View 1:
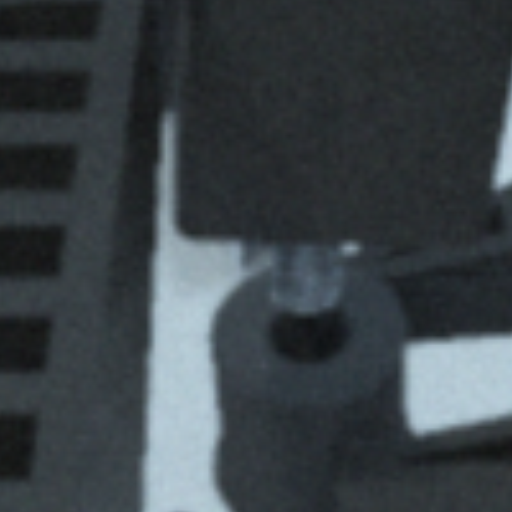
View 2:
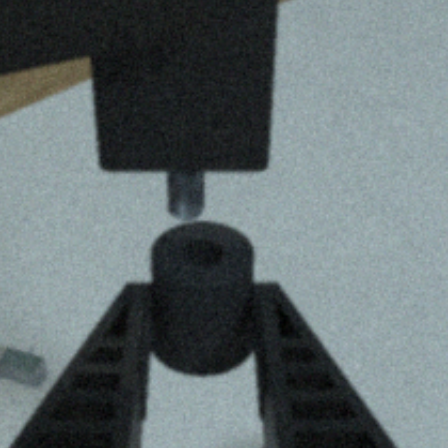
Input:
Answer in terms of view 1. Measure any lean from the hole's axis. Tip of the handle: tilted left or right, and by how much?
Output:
Left by 7°
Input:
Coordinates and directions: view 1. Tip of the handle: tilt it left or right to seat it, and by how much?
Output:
Right by 7°
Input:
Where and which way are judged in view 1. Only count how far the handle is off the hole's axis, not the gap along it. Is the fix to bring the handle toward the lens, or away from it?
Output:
Away from the lens, 3.5 mm.
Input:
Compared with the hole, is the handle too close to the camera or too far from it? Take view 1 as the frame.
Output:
Too close
